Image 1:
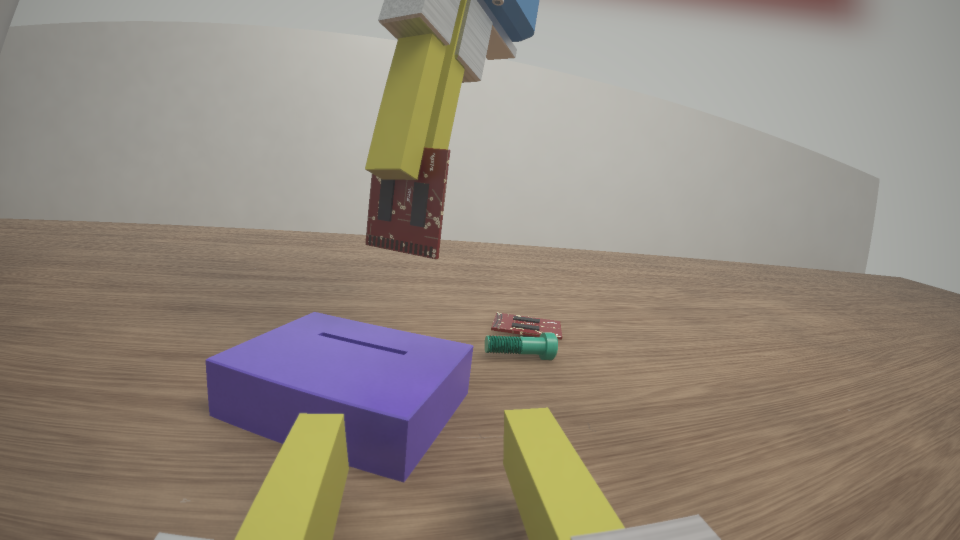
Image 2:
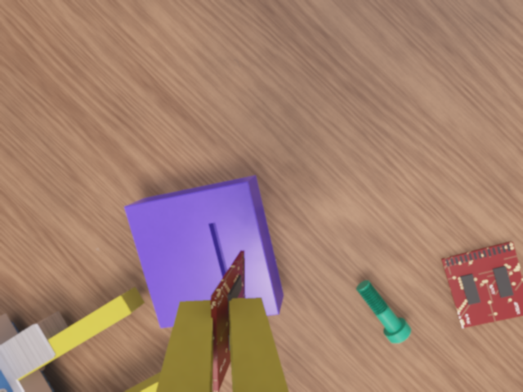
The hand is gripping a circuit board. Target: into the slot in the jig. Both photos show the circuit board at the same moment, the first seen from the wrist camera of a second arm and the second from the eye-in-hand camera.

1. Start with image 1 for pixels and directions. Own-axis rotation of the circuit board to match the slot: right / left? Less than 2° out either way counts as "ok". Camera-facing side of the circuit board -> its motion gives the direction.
Right

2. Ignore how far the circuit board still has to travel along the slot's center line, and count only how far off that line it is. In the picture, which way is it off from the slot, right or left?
right

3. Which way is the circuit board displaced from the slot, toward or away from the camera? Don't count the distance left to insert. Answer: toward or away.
away
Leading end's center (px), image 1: x=400, y=251
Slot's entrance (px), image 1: x=361, y=343
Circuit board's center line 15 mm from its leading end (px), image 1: x=404, y=208
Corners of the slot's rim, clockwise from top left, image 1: x=317, y=334, x=322, y=332, x=408, y=351, x=404, y=355
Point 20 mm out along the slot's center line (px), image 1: x=364, y=284
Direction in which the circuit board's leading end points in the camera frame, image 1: [-0.12, 0.98, 0.18]
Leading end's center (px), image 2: x=243, y=287
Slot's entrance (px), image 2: x=220, y=255
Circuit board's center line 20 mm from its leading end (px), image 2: x=229, y=315
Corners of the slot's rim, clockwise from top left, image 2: x=208, y=223, x=215, y=222, x=231, y=286, x=225, y=287
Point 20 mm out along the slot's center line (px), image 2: x=206, y=273
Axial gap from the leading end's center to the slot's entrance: 29.3 mm
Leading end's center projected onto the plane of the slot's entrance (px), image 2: x=257, y=258
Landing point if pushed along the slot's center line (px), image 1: x=393, y=332
